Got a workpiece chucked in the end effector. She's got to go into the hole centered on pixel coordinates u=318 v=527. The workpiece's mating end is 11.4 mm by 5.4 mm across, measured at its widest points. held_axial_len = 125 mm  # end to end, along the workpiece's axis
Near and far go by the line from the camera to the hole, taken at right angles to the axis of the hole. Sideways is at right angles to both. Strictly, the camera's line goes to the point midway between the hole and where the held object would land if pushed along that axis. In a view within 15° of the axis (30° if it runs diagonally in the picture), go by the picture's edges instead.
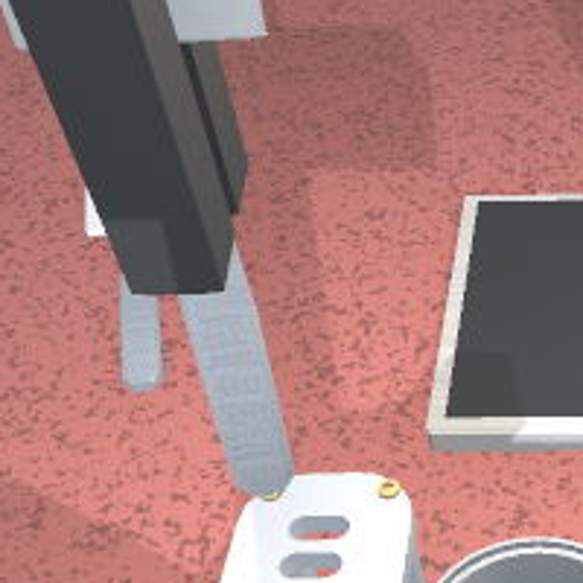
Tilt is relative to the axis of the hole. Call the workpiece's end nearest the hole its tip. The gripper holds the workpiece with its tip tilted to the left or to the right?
The tip is tilted to the left.

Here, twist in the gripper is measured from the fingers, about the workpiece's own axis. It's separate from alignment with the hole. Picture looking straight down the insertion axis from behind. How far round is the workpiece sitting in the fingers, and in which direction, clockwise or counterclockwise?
10° counterclockwise

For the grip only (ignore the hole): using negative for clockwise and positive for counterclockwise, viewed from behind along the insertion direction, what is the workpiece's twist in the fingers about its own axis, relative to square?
10°

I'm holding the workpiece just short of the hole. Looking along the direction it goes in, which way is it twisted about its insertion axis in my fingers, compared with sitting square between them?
Counterclockwise

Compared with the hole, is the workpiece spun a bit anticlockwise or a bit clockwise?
anticlockwise

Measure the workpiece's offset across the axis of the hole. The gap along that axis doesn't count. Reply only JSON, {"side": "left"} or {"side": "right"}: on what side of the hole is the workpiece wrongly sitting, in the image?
{"side": "left"}
